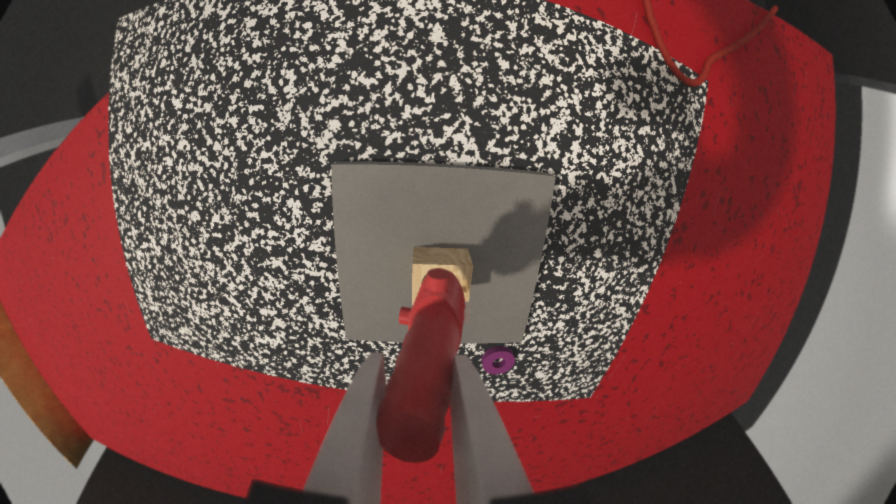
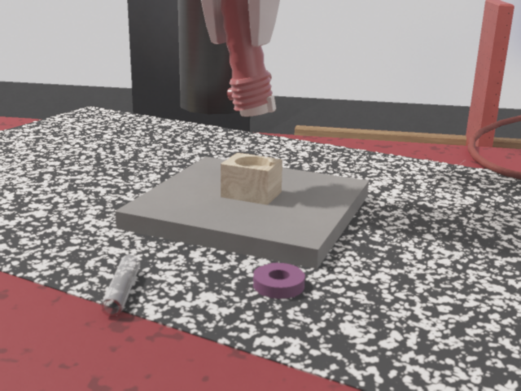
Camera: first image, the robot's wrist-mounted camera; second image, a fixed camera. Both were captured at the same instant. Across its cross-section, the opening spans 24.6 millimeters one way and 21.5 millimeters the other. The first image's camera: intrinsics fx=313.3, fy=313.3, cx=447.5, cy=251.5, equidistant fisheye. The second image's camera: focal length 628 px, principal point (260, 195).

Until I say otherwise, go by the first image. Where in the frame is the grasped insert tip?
(442, 303)
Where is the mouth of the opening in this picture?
(441, 286)
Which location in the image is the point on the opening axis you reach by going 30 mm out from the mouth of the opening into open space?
(444, 320)
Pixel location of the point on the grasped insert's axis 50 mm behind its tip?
(419, 391)
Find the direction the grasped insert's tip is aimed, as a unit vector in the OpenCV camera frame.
[0.12, -0.40, 0.91]
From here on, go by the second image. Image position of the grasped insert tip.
(255, 112)
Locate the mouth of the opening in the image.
(252, 161)
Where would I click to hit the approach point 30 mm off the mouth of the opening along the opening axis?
(252, 113)
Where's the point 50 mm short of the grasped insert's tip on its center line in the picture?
(242, 28)
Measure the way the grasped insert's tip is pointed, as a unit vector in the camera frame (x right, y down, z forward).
[0.16, 0.94, 0.29]
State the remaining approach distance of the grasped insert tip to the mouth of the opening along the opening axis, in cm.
2.84 cm
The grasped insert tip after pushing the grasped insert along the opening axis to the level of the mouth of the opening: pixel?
(255, 157)
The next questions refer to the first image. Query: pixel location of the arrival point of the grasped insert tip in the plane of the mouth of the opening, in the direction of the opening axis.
(439, 272)
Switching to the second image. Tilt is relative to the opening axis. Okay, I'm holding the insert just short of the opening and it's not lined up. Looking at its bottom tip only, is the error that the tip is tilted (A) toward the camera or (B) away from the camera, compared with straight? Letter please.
A
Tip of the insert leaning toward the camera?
Yes
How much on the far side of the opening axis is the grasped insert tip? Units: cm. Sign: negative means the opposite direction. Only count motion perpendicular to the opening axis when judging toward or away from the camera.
0.81
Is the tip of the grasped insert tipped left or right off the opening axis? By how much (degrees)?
Right, 10°
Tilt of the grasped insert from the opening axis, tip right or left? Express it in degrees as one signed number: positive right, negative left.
10
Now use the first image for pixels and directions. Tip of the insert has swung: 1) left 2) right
2
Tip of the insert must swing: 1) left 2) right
1
